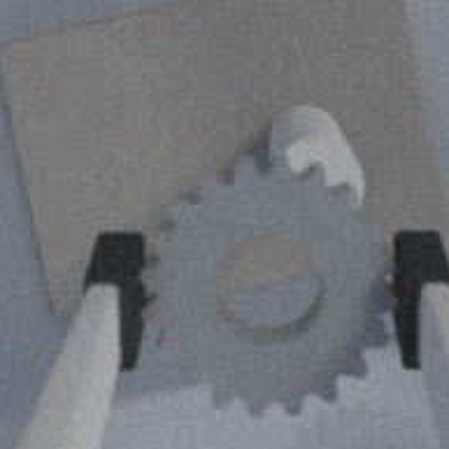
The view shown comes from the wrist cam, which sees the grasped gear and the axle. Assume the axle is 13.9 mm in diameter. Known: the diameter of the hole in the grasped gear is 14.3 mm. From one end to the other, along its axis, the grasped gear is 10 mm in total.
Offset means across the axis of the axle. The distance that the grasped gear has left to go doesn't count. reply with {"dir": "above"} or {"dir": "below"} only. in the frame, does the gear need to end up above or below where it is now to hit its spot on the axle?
{"dir": "above"}
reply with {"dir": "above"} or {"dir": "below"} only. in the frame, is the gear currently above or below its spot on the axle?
{"dir": "below"}
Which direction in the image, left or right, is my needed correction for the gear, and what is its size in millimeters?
Right, 7.2 mm
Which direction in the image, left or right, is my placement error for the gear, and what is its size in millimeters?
Left, 7.2 mm
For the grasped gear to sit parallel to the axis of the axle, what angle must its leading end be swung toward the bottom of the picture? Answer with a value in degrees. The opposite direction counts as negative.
0
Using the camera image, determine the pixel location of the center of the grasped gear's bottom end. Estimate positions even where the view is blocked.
[268, 274]
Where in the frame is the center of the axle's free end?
[317, 185]
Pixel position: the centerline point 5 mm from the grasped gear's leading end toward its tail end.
[268, 282]
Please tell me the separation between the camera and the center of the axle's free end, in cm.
19.8 cm
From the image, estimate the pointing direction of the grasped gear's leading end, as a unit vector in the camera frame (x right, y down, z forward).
[0.01, -0.01, 1.00]
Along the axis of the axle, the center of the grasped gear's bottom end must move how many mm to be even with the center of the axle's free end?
Can't tell exactly from nearly end-on: about 2 to 23 mm. A look from the side would settle it.
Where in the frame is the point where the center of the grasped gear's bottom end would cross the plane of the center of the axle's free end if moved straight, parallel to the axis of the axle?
[268, 253]
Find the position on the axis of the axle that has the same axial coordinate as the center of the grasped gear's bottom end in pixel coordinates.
[321, 200]
